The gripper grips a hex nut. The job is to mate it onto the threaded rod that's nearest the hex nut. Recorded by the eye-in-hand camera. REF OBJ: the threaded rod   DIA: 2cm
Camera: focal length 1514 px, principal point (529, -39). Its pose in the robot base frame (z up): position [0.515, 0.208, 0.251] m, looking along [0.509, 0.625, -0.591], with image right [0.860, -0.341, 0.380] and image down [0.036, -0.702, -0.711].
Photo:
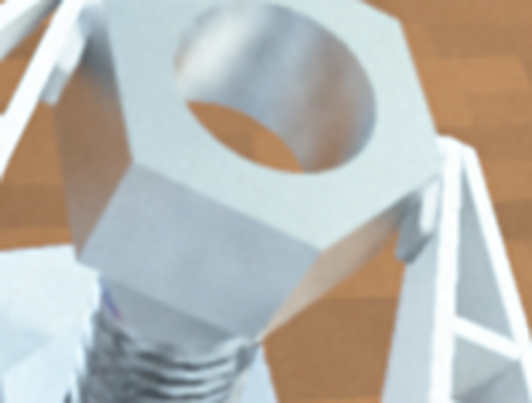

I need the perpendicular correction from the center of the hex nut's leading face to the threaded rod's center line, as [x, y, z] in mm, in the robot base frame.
[0.1, 0.0, 0.0]
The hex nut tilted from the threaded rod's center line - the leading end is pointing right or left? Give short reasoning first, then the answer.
Leading end at (216, 182)
10 mm back along its center line: (251, 126)
If it were straight, that would be at (234, 120)
The difference has a component of 18.6 px right
At about 10.2 px/mm, that's 18.6 / 10.2 = 1.8 mm
Its tail end leans asin(1.8 / 10) = 10° that way, so its leading end points left
Answer: left
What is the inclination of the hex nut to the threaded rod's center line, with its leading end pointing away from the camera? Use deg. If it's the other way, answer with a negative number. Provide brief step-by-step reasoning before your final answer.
Leading end at (216, 182)
10 mm back along its center line: (251, 126)
If it were straight, that would be at (234, 120)
The difference has a component of 0.2 px closer to the camera
At about 7.64 px/mm, that's 0.2 / 7.64 = 0.0 mm
Its tail end leans asin(0.0 / 10) = 0° that way
Answer: 0
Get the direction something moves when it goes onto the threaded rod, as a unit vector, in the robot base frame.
[0.08, 0.00, -1.00]
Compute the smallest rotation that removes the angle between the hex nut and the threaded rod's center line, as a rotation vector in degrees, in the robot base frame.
[-5, -10, 0]
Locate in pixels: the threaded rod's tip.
(190, 275)
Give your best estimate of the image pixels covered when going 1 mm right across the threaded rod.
9.2
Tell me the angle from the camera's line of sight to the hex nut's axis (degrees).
40°
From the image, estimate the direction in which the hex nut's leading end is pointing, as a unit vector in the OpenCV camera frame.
[-0.48, 0.65, 0.59]
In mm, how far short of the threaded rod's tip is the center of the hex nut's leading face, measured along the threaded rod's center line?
16.4 mm
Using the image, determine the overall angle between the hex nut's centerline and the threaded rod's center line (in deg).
11°
